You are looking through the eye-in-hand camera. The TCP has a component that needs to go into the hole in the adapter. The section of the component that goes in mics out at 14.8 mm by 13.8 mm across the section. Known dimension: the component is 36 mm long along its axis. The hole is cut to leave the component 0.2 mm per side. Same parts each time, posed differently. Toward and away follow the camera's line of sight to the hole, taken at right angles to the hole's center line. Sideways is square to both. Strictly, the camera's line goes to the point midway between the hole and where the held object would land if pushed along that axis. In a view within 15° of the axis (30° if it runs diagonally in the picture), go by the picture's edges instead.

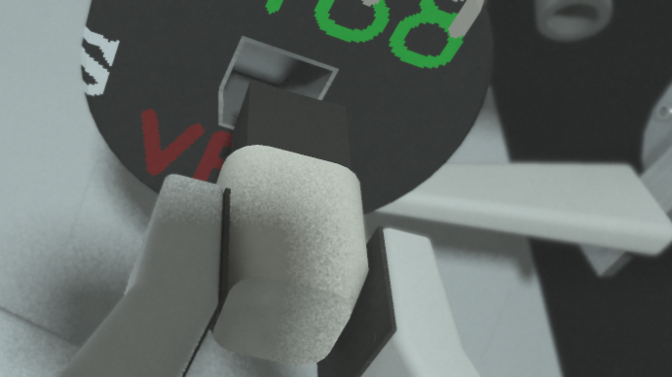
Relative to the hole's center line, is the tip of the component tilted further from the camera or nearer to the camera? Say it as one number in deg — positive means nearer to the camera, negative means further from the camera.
-3
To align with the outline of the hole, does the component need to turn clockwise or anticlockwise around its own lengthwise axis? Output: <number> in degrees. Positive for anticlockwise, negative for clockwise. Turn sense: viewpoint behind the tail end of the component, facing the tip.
-5
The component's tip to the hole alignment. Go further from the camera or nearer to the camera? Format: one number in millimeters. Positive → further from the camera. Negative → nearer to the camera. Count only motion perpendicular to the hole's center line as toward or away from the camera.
+1
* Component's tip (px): (281, 134)
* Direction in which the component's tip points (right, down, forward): [0.02, -0.71, 0.71]

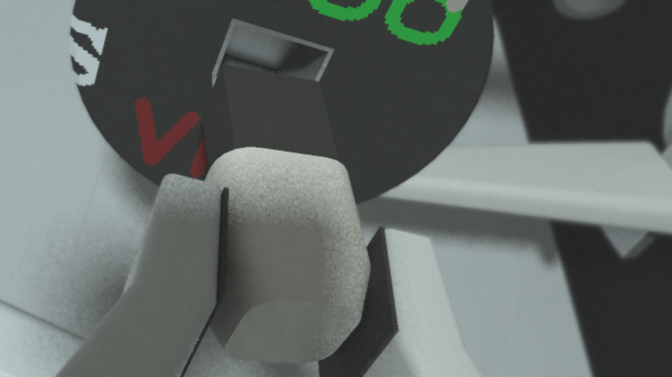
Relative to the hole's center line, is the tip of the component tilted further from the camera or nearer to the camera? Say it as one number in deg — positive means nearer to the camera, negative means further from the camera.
+8
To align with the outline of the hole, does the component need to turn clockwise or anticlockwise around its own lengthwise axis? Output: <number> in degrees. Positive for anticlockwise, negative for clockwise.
0
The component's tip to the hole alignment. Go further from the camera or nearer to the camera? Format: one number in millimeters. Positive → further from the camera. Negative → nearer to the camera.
+2
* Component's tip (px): (253, 110)
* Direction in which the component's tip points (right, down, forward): [-0.13, -0.82, 0.56]

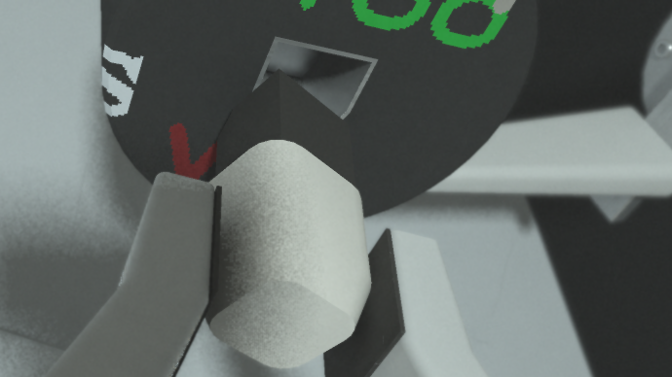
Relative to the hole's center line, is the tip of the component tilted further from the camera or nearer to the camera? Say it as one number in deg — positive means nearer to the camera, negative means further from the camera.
-4
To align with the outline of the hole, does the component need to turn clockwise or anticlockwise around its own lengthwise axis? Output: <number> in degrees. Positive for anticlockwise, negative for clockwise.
+24
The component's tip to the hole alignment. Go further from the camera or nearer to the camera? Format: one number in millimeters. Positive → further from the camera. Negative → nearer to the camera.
-2
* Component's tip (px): (277, 126)
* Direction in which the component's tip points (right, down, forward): [0.00, -0.75, 0.67]

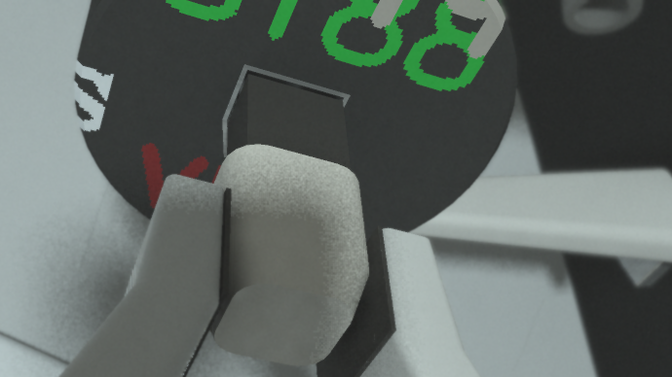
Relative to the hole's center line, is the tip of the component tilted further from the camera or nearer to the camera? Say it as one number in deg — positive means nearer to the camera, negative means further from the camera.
0
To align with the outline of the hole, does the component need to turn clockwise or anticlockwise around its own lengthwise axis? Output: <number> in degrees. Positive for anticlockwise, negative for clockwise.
0
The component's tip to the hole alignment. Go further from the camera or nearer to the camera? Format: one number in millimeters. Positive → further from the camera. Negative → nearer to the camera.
0
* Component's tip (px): (277, 127)
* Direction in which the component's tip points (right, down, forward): [0.00, -0.75, 0.67]

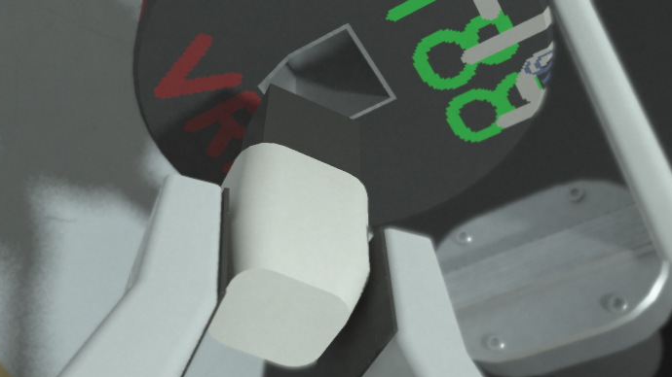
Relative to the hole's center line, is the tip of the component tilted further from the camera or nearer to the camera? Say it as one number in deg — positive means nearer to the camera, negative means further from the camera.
-7
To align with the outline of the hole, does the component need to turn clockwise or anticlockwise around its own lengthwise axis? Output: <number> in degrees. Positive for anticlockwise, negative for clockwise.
-33
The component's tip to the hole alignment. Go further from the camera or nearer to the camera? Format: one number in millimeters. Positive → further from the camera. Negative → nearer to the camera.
-3
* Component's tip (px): (292, 141)
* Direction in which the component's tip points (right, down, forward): [0.08, -0.67, 0.74]

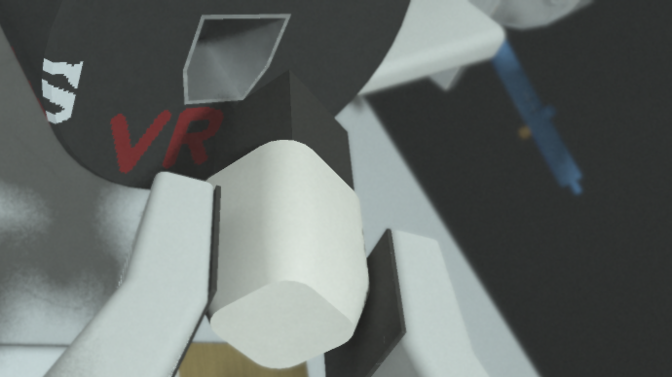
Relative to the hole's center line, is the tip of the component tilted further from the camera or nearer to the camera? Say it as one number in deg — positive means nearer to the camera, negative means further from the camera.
-21
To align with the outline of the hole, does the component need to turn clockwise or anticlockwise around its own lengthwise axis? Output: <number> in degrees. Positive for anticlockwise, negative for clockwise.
+32
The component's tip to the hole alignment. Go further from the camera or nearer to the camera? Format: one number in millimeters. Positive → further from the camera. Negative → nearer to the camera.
0
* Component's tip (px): (277, 127)
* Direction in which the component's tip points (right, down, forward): [0.00, -0.75, 0.67]

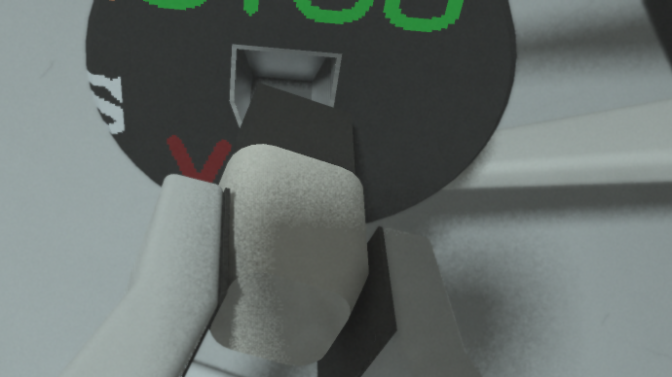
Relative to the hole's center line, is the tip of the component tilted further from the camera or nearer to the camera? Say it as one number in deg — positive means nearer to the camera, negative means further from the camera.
-5
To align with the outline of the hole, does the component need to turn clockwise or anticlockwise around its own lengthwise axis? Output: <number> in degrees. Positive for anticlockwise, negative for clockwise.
+16
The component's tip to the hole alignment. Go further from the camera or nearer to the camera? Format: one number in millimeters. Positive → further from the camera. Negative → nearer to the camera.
-2
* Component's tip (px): (286, 138)
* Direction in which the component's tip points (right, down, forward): [0.05, -0.69, 0.72]

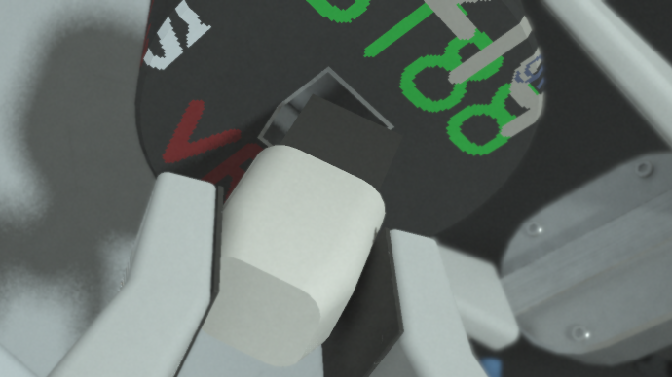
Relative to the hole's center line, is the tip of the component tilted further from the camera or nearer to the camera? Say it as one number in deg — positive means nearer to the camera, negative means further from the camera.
-11
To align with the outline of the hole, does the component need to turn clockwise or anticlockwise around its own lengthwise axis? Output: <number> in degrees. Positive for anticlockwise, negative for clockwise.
-30
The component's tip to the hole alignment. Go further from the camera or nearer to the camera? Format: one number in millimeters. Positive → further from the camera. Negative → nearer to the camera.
+2
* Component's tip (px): (339, 154)
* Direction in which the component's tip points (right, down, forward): [0.34, -0.60, 0.72]
